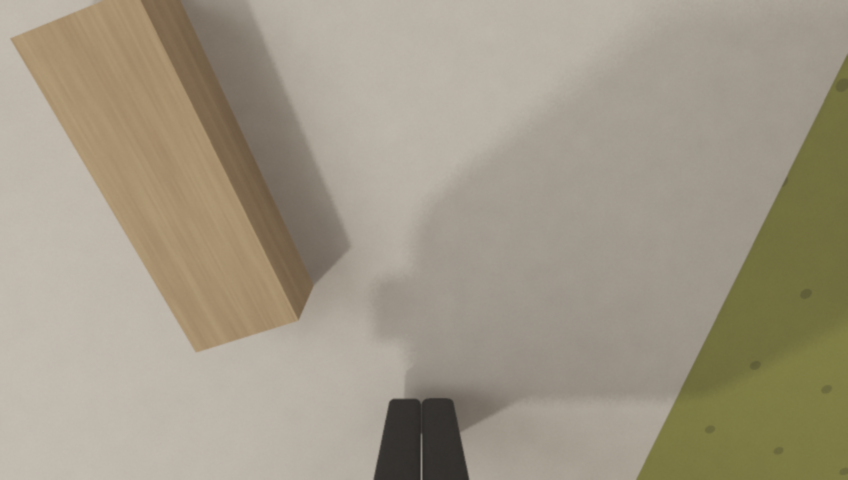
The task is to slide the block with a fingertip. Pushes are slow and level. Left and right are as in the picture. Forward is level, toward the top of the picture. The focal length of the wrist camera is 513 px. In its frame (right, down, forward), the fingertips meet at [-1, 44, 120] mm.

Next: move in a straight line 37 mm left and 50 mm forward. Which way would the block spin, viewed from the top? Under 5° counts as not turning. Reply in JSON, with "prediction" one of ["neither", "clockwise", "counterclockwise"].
{"prediction": "neither"}

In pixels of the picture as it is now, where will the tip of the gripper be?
[232, 226]
